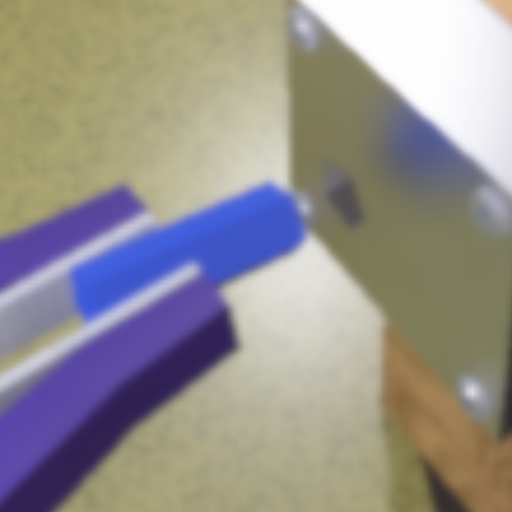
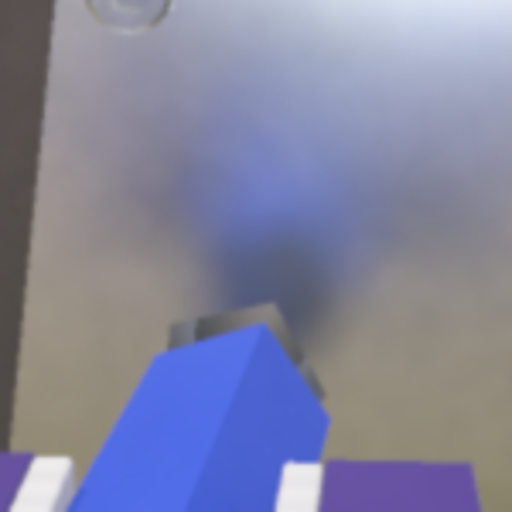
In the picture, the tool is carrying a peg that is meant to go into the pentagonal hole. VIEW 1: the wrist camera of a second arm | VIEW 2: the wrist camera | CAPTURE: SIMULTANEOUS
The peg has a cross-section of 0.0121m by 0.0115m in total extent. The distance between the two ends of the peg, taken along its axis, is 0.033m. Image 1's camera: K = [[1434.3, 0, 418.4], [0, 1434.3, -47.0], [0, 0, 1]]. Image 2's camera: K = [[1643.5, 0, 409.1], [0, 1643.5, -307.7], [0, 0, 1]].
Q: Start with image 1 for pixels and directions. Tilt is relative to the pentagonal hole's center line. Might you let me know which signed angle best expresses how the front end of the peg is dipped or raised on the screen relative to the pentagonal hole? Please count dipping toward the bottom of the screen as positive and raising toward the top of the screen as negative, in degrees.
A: +2°
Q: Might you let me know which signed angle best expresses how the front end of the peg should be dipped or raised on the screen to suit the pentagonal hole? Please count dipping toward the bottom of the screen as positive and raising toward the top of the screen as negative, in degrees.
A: -2°
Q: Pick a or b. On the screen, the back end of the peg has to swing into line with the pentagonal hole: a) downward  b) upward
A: a
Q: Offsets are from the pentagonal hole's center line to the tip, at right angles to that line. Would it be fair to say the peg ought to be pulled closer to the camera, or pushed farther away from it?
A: pushed
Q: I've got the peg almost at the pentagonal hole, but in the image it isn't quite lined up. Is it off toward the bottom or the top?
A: top
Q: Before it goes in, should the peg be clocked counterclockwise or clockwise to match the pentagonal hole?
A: clockwise
